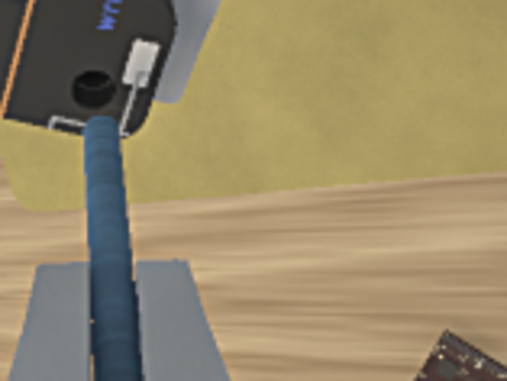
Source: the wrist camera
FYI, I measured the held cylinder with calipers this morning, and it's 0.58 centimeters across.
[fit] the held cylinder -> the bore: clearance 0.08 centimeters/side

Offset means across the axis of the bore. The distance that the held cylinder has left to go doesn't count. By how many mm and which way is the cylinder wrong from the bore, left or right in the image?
1.0 mm right

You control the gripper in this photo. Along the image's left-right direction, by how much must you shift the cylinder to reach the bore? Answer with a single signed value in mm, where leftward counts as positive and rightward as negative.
+1.0 mm

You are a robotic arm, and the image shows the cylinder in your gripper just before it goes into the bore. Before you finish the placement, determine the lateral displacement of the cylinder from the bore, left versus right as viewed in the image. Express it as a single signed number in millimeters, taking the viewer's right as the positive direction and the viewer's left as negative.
+1.0 mm

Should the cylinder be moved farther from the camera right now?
No

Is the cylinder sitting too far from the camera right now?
Yes

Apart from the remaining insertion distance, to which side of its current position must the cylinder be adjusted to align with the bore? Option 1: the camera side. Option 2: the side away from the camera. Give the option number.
1

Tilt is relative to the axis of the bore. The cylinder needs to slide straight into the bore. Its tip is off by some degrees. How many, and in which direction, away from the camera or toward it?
2 degrees, toward the camera.

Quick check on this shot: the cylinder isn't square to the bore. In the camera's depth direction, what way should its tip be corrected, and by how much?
Away from the camera, 2°

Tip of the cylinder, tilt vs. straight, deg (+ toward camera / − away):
2°
